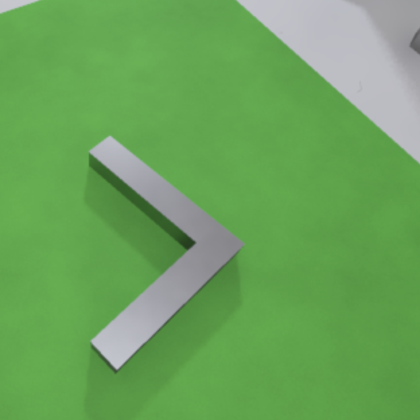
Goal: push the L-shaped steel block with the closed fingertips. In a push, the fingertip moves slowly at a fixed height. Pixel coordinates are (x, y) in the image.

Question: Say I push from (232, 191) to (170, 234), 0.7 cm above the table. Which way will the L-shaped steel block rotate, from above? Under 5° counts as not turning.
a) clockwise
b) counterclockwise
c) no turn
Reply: c
